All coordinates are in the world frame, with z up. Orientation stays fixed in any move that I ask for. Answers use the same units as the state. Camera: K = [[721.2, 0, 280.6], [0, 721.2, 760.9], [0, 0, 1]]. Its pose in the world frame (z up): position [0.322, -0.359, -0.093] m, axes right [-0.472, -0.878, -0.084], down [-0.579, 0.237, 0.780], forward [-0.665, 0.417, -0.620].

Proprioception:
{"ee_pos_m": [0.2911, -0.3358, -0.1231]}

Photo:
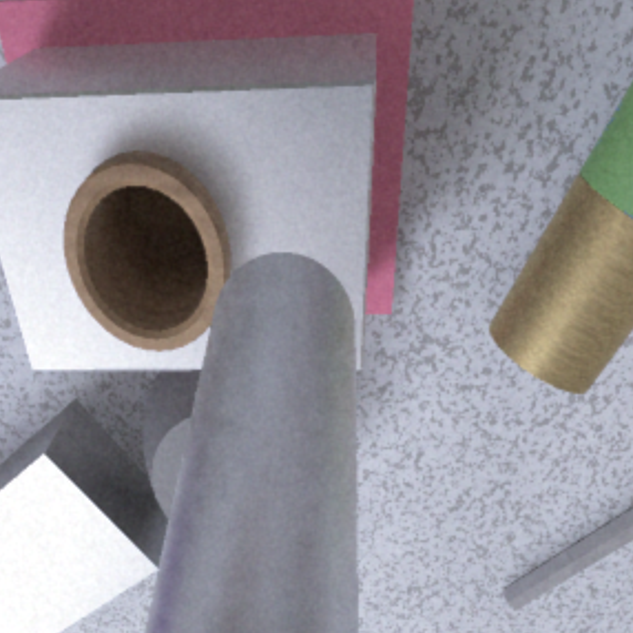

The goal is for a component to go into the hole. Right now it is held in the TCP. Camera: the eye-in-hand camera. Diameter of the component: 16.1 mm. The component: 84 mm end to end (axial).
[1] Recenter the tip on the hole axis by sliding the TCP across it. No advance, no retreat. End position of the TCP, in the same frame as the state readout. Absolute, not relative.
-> [0.2966, -0.3093, -0.1231]
